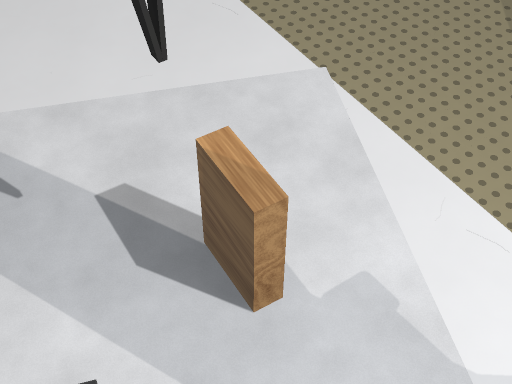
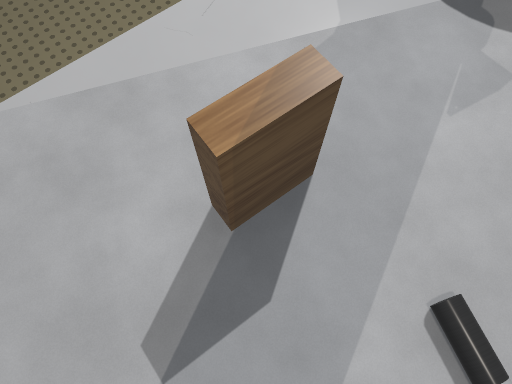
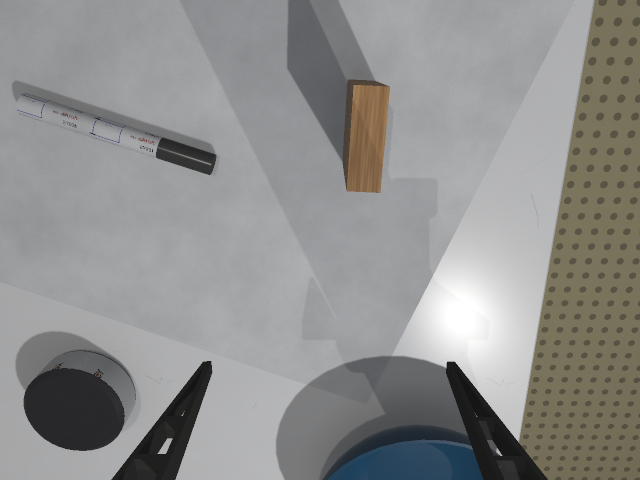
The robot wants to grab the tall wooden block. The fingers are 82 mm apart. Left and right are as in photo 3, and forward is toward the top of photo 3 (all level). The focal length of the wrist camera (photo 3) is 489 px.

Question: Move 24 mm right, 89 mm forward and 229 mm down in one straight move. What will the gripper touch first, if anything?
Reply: The table

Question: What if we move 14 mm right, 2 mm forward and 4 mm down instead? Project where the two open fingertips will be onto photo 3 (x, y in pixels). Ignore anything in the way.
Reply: [252, 354] and [482, 354]

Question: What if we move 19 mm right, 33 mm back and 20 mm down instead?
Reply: [273, 407] and [473, 407]

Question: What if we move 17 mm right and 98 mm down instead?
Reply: [284, 260] and [437, 260]
